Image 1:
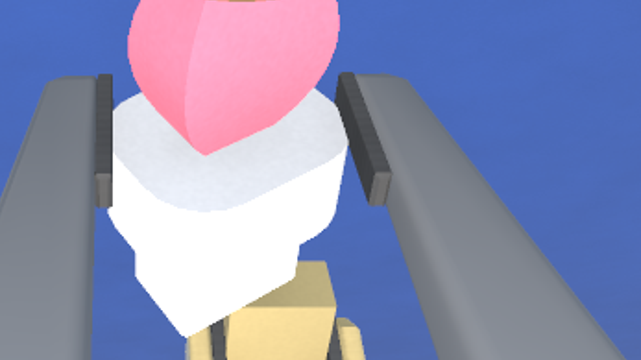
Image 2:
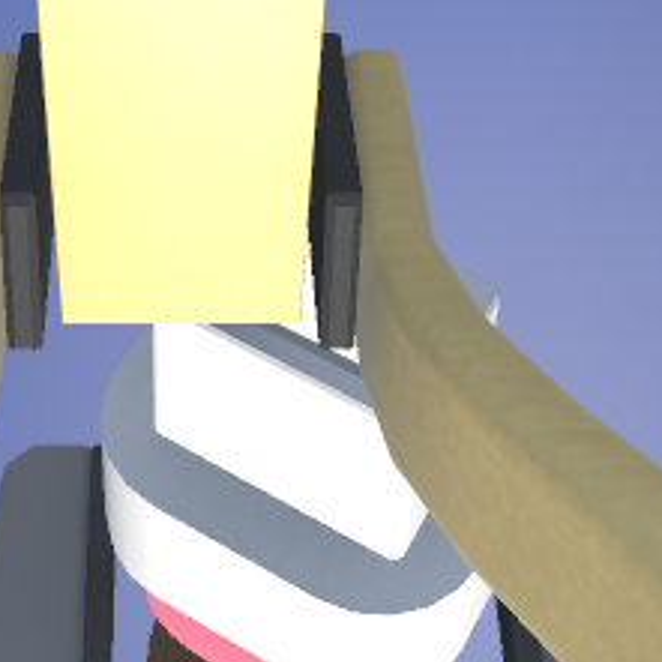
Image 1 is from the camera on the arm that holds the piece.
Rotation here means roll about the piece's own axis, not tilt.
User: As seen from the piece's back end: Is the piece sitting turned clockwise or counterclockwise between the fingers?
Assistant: counterclockwise
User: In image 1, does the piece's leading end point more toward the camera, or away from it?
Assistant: away
